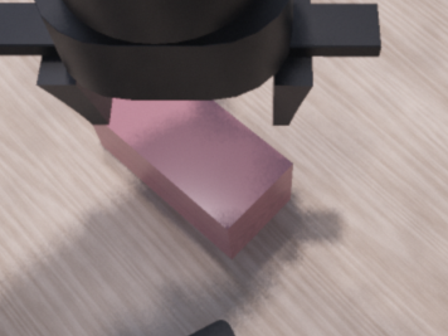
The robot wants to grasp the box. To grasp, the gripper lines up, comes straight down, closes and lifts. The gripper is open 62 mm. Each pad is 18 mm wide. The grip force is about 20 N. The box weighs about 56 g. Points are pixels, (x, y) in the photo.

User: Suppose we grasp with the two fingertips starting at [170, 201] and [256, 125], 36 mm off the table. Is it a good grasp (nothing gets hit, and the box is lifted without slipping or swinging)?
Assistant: Yes.
